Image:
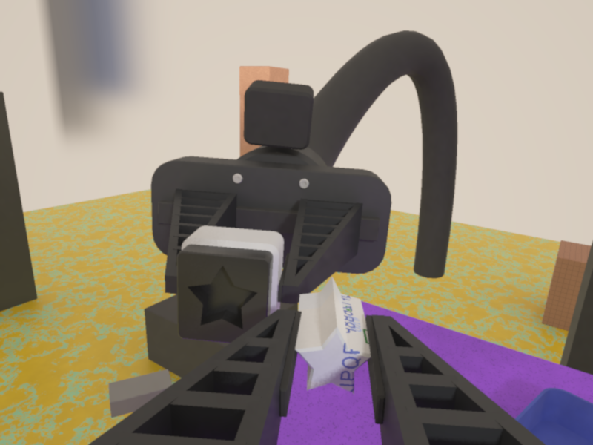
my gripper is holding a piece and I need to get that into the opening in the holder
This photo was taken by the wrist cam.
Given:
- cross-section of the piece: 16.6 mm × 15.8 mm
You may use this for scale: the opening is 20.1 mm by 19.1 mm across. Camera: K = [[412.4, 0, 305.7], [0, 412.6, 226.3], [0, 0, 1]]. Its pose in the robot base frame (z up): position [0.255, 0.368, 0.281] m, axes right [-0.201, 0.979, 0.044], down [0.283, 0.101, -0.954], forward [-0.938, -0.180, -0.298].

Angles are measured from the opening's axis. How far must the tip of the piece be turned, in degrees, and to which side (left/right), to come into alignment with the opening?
2 degrees, right
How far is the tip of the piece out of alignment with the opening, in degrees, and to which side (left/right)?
2 degrees, left
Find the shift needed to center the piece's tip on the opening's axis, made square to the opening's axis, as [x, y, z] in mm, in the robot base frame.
[4.6, -29.9, -1.3]
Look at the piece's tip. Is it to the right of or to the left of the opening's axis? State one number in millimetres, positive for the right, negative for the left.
29
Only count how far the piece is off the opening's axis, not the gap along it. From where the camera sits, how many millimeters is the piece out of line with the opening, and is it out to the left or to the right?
29 mm, to the right
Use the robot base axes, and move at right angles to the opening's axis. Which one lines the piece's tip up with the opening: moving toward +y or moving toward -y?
-y
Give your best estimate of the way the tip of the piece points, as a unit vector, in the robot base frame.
[-0.98, -0.18, -0.04]
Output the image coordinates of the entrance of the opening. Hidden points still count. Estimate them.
[222, 300]
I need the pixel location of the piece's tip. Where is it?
[329, 305]
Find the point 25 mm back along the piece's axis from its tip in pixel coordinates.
[332, 355]
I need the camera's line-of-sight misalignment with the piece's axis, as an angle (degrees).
26°
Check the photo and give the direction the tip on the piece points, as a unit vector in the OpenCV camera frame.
[0.02, -0.26, 0.97]
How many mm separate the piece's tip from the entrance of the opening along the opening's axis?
1 mm
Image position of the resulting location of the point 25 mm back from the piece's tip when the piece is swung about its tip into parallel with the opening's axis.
[329, 355]
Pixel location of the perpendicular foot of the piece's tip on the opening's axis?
[221, 302]
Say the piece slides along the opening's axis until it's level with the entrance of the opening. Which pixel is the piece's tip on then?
[329, 302]
